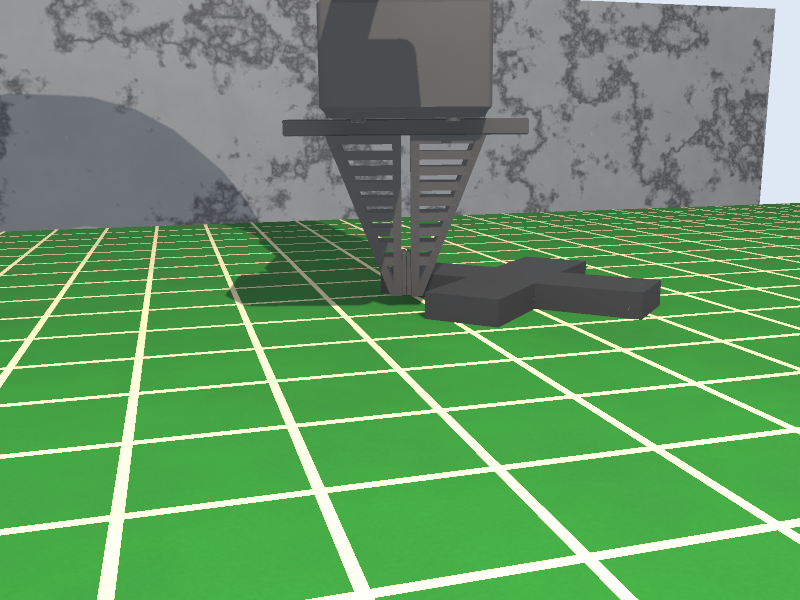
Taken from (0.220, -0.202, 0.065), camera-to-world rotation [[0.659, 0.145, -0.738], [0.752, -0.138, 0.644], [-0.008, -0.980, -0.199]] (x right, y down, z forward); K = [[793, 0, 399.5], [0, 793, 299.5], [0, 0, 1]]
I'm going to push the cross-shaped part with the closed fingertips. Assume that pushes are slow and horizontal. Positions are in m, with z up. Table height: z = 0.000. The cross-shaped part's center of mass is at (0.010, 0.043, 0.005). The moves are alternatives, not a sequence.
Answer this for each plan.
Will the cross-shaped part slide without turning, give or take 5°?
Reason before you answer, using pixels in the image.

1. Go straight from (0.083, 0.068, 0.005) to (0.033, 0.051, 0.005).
Center of mass: (514, 286)
Path: (714, 306) to (571, 293)
The line of the push goes through the center of mass.
That leaves almost no lever to turn it.
Answer: Yes.

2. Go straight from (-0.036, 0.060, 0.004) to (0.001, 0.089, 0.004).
Center of mass: (514, 286)
Path: (461, 270) to (563, 273)
Looking along the push, its line passes 0.042 m left of the center of mass.
Pushing on the left turns it clockwise.
Answer: No.

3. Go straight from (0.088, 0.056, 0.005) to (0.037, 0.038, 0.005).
Center of mass: (514, 286)
Path: (710, 313) to (559, 298)
Looking along the push, its line passes 0.013 m left of the center of mass.
Pushing on the left turns it clockwise.
Answer: No.

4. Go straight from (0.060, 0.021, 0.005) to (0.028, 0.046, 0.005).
Center of mass: (514, 286)
Path: (582, 313) to (552, 291)
Looking along the push, its line passes 0.013 m right of the center of mass.
Pushing on the right turns it counterclockwise.
Answer: No.

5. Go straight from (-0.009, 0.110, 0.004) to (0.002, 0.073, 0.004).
Center of mass: (514, 286)
Path: (575, 265) to (543, 277)
The line of the push goes through the center of mass.
That leaves almost no lever to turn it.
Answer: Yes.

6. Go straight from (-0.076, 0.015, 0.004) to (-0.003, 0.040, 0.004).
Center of mass: (514, 286)
Path: (333, 271) to (485, 285)
Looking along the push, its line passes 0.001 m left of the center of mass.
That leaves almost no lever to turn it.
Answer: Yes.
